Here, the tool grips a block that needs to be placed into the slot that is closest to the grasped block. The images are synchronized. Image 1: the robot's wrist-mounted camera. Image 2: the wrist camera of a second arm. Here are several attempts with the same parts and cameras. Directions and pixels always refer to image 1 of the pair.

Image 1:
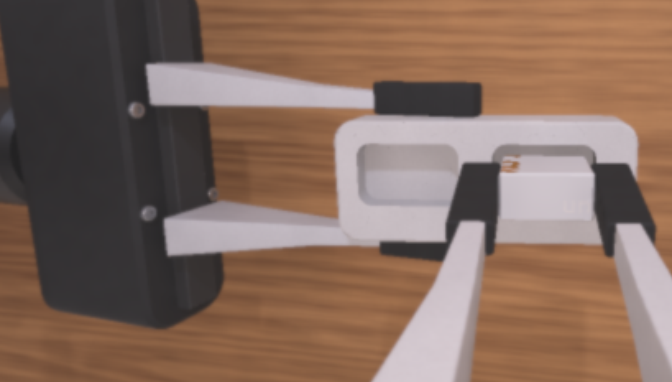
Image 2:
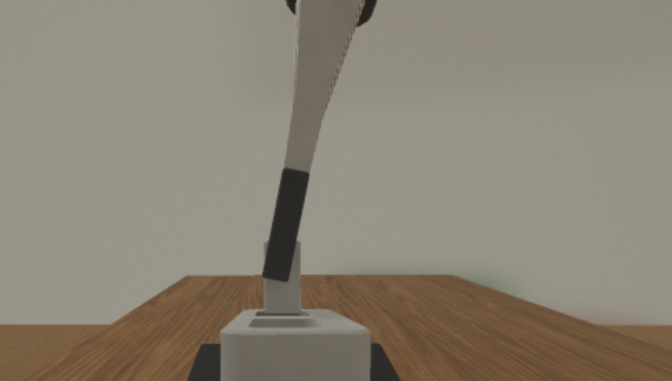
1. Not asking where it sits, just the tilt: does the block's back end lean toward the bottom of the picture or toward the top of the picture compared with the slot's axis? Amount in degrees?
0.0°
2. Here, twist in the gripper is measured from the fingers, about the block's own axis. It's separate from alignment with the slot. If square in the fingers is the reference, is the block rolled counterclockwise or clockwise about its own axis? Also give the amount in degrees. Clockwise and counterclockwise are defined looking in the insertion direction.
0.0°
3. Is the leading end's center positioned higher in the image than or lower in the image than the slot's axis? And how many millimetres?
0 mm
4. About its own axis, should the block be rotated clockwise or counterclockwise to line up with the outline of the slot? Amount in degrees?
0.0°
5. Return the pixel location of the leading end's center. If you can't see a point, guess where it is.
(543, 176)
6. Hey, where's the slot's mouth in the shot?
(543, 176)
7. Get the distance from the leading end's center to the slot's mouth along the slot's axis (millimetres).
0

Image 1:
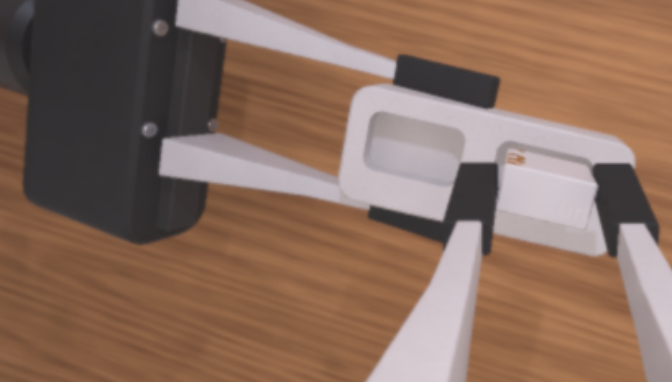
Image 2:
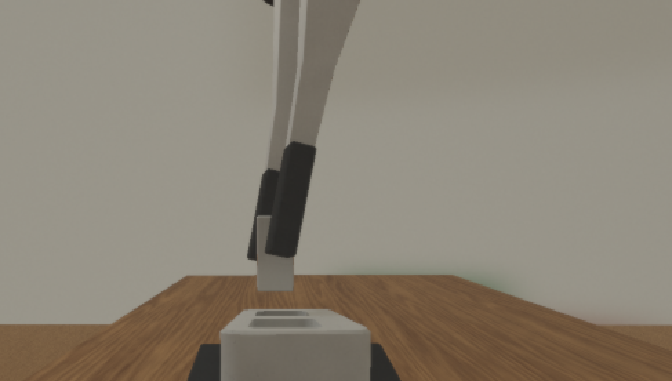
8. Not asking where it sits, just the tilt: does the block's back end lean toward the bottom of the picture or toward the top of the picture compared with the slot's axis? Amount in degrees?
0.0°
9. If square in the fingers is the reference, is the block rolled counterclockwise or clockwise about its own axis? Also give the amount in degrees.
12.7° clockwise
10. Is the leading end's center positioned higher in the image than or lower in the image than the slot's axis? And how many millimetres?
2 mm higher
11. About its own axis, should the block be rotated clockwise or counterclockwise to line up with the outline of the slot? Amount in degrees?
0.0°
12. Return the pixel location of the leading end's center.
(543, 176)
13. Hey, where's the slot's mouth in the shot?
(540, 178)
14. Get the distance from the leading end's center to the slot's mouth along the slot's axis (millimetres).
7
